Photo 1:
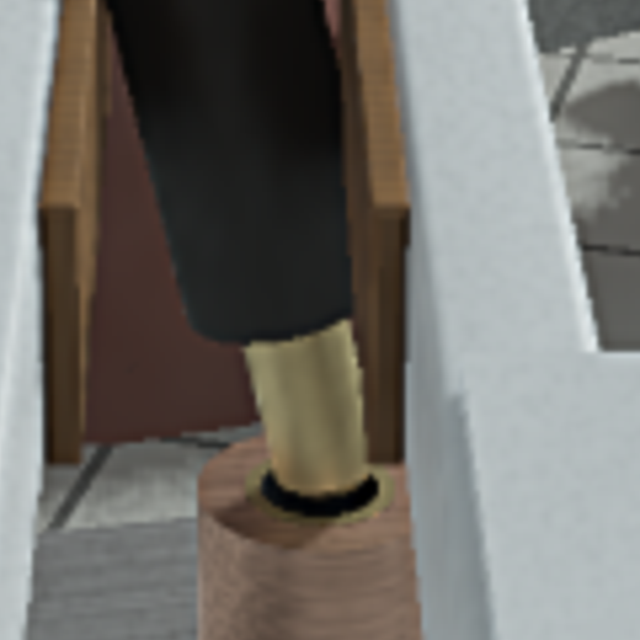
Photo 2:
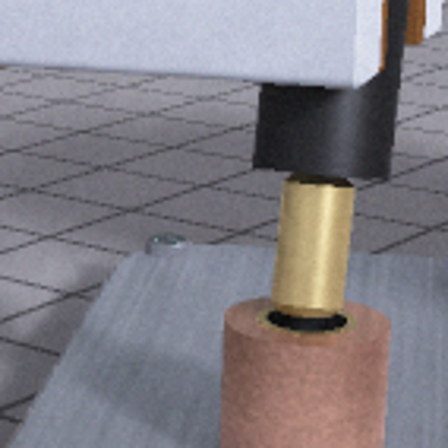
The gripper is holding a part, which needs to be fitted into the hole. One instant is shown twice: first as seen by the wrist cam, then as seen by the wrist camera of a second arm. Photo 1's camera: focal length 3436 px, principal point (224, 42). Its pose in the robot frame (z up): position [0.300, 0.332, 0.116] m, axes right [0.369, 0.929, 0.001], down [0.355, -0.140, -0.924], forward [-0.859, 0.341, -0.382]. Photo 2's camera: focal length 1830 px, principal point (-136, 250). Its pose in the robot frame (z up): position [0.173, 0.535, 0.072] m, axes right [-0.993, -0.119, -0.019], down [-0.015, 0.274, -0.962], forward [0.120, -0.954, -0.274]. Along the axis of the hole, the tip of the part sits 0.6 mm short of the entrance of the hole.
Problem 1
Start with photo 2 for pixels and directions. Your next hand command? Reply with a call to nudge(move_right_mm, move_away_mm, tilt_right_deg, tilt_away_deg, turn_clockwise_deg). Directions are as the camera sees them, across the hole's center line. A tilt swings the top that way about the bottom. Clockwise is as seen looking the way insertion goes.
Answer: nudge(0.1, 0.6, -3, -12, 0)
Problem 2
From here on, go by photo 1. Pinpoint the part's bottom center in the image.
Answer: (330, 478)
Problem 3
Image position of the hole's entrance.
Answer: (319, 487)
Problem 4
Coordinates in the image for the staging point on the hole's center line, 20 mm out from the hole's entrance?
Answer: (324, 138)
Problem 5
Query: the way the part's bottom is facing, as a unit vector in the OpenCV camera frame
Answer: [0.22, 0.90, 0.37]
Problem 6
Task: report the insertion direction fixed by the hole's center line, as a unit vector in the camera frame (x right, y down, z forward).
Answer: [0.00, 0.92, 0.38]
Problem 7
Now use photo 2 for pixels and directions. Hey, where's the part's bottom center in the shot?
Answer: (305, 314)
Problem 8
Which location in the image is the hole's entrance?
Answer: (306, 319)
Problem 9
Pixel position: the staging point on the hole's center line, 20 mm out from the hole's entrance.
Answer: (319, 66)
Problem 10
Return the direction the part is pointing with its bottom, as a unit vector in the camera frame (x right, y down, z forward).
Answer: [-0.09, 0.99, 0.08]
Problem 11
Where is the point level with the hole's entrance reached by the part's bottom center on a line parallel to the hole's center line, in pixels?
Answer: (305, 321)
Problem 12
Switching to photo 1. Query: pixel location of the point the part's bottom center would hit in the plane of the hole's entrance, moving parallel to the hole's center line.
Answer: (330, 487)
